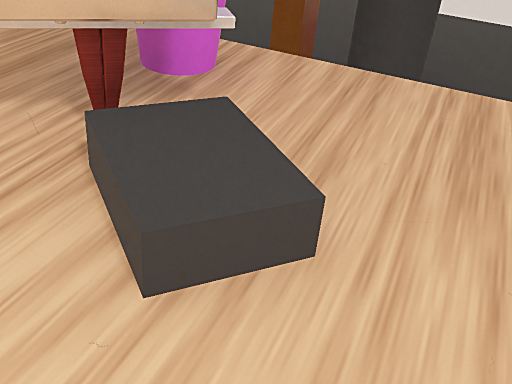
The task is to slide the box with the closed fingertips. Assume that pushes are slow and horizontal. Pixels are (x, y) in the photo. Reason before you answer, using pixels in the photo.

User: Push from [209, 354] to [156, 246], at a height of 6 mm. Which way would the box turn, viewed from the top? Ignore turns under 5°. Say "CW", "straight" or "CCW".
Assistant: Center of mass: [192, 179]
Looking along the push, its line passes 24 mm left of the center of mass.
Pushing on the left turns it clockwise.
Answer: CW
